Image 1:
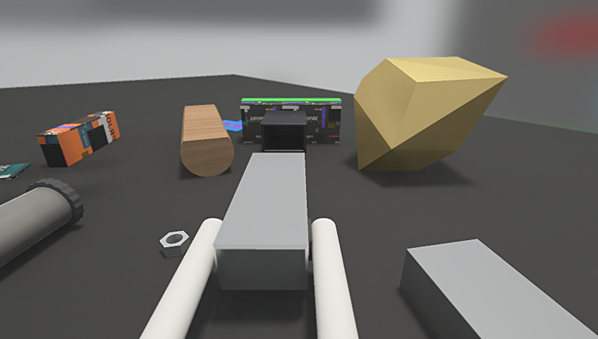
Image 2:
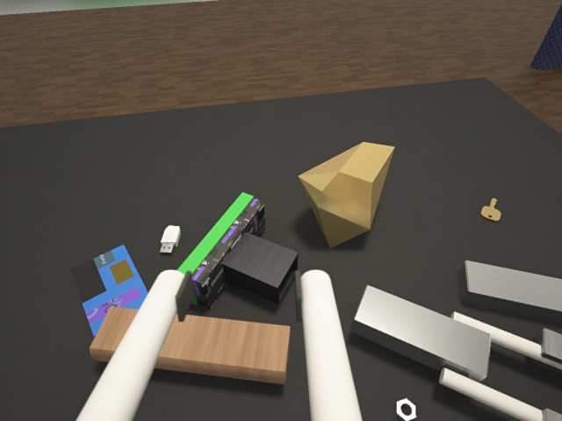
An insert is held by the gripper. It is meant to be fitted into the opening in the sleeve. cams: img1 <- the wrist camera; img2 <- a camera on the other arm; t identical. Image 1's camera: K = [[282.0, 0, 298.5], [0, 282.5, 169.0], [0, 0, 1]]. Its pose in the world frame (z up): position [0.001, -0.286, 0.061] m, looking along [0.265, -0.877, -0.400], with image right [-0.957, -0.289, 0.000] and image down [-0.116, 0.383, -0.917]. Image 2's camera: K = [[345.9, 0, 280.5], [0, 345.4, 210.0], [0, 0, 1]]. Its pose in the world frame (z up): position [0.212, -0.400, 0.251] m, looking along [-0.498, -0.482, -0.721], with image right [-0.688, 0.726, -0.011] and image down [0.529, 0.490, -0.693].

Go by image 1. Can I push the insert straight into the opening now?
Yes. It's lined up and straight, so push it straight in.
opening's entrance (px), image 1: (283, 138)
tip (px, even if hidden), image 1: (279, 167)
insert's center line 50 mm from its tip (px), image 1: (272, 204)
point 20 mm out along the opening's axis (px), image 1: (282, 146)
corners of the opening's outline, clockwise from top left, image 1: (263, 126), (303, 126), (303, 150), (265, 150)
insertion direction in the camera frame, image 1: [0.00, -0.40, 0.92]
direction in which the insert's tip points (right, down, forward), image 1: [0.00, -0.40, 0.92]
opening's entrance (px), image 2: (288, 278)
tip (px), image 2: (358, 307)
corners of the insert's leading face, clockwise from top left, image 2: (365, 286), (362, 298), (350, 329), (353, 318)
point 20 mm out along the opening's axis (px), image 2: (308, 286)
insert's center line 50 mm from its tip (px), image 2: (418, 333)
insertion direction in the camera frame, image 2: [-0.89, -0.32, 0.32]
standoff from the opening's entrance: 65.0 mm
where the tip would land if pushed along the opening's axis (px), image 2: (288, 278)
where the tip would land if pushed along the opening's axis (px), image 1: (283, 138)
